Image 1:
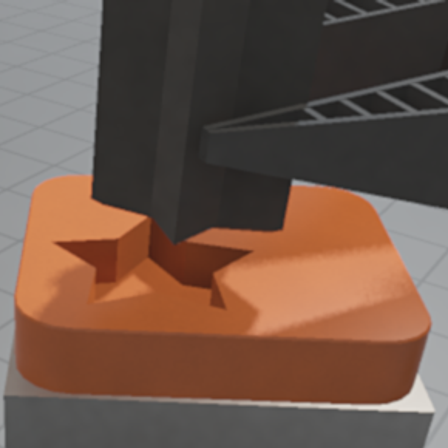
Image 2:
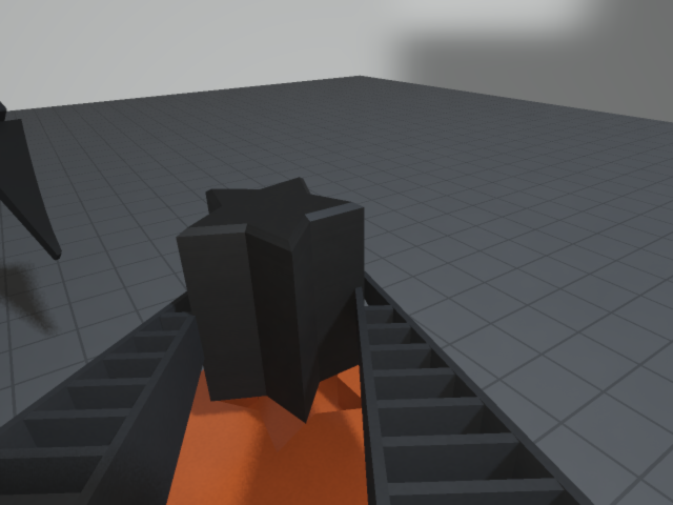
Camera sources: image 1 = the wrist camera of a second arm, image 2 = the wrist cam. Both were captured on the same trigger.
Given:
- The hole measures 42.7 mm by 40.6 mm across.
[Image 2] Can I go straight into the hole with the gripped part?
No. Twist the gripped part 23 degrees clockwise, as seen from its back end. Shift the gripped part 1.7 mm to the right and 6.3 mm away from the viewer. Then slide it straight in.
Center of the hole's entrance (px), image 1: (154, 261)
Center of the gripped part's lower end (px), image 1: (189, 207)
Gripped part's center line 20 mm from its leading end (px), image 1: (202, 106)
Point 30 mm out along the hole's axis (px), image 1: (165, 114)
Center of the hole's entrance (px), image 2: (293, 384)
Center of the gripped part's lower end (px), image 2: (285, 368)
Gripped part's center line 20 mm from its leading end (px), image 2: (278, 301)
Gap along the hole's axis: 11.2 mm
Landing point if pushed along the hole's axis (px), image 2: (288, 401)
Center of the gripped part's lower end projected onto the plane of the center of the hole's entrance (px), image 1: (184, 259)
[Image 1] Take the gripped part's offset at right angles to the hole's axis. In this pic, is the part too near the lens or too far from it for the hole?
Too far
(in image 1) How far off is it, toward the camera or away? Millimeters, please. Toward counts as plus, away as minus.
-2.4 mm
